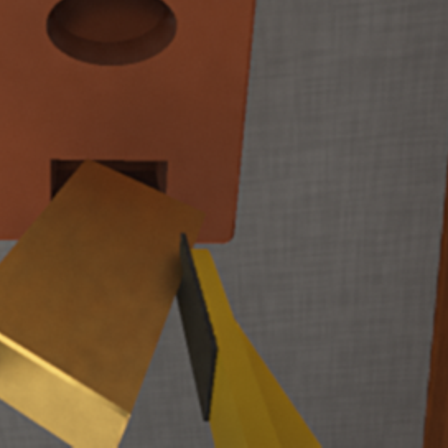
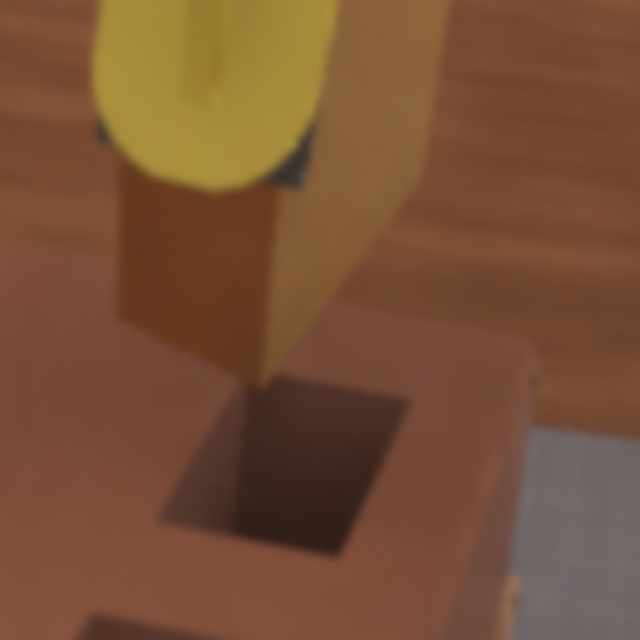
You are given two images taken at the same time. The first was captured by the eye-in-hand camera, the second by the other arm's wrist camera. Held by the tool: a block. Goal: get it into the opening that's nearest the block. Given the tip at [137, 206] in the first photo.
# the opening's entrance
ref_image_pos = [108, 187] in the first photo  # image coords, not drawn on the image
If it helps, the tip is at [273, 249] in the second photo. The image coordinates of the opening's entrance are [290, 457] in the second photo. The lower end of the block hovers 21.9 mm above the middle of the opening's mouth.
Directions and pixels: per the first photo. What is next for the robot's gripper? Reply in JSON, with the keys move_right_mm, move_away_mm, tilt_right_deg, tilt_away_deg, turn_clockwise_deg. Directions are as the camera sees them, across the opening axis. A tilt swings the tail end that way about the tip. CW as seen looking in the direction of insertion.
{"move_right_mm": -8.9, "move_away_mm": 5.1, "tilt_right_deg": 24, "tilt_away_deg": -3, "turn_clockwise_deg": -14}

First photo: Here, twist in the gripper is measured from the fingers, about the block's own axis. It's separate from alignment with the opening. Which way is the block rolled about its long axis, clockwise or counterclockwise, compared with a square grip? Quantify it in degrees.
clockwise, 12.5 degrees

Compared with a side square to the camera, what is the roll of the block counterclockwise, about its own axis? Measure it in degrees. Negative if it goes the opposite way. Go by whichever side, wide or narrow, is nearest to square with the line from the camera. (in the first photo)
9.2
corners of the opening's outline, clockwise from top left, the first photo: [49, 159], [168, 160], [165, 214], [50, 212]
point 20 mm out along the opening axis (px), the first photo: [110, 219]
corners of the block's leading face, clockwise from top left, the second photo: [287, 126], [413, 182], [258, 386], [124, 322]
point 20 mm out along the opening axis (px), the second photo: [305, 301]
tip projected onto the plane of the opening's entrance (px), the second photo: [258, 417]
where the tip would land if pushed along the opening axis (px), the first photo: [132, 171]
